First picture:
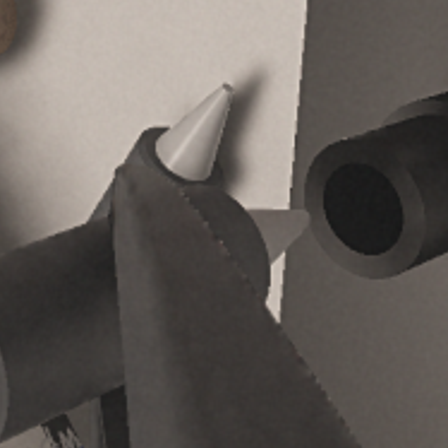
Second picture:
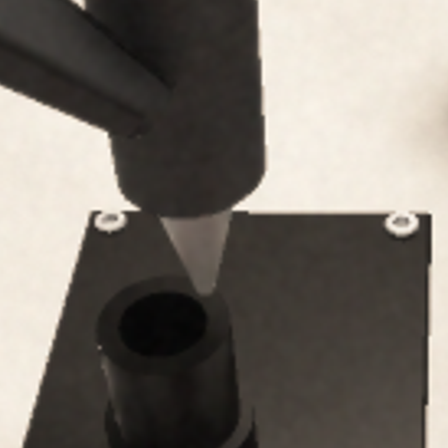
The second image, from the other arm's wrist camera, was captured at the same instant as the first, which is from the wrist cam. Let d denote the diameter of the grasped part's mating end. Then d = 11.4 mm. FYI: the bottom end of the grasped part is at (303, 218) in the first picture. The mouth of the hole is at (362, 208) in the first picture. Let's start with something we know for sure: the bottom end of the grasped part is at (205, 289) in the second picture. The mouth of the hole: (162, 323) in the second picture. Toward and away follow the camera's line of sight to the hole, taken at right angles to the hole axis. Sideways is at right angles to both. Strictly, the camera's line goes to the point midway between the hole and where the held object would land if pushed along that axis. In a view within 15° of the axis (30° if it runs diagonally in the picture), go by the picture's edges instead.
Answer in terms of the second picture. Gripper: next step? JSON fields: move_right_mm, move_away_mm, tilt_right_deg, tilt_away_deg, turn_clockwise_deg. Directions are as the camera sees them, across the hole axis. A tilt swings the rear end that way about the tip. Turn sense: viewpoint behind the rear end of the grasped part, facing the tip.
{"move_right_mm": -6.3, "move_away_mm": -0.6, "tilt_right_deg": 0, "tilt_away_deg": -2, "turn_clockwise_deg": 0}
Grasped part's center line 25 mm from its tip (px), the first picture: (179, 270)
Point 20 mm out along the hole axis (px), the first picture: (268, 244)
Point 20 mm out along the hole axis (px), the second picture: (141, 206)
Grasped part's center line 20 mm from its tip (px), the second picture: (190, 160)
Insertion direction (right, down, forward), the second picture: [0.13, 0.60, 0.79]
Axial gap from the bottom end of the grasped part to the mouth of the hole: 0.0043 m
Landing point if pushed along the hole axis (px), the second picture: (208, 312)
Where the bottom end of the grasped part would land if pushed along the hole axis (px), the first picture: (322, 211)
